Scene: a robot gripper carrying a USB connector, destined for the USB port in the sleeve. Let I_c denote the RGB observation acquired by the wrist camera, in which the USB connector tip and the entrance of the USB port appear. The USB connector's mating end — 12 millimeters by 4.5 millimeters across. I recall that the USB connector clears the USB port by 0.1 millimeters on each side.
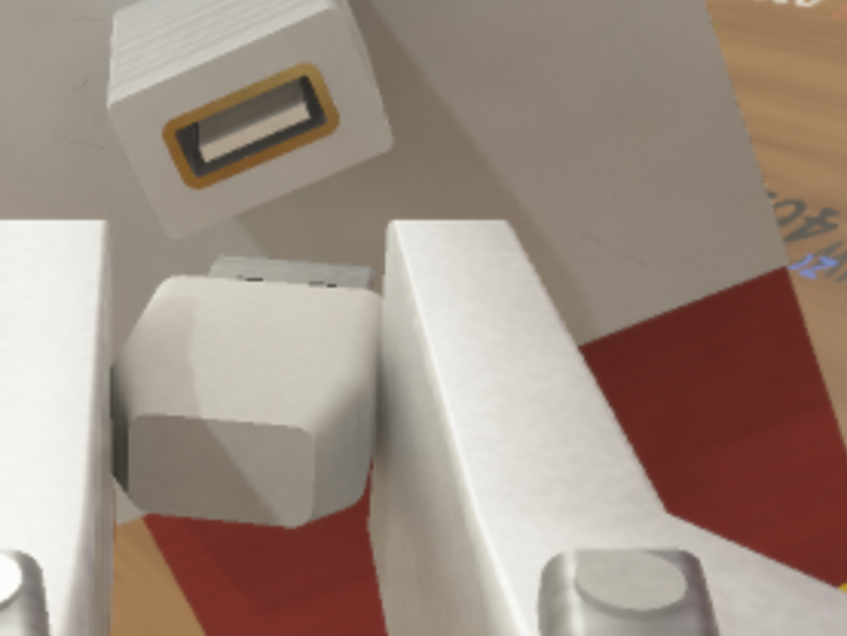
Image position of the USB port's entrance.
x=250, y=127

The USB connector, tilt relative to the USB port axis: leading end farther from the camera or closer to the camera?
Farther

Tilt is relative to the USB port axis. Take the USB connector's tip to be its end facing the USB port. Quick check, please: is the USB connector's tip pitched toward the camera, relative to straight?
No

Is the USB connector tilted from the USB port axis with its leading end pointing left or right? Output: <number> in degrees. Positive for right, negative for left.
10

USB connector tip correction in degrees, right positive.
-10

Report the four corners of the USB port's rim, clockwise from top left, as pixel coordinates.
x=172, y=131, x=307, y=73, x=328, y=122, x=195, y=179

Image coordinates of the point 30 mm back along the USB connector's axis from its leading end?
x=228, y=449

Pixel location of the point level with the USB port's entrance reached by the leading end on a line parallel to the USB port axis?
x=278, y=177

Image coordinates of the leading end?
x=294, y=288

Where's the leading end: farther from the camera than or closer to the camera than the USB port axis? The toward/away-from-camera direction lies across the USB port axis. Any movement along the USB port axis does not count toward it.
Farther

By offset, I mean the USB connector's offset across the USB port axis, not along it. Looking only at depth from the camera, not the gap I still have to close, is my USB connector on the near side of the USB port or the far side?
It's on the far side.

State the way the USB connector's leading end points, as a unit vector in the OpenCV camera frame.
[0.20, -0.39, 0.90]

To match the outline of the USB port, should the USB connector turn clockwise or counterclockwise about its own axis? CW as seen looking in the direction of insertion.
Counterclockwise

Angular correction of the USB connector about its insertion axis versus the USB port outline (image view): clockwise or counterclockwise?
counterclockwise
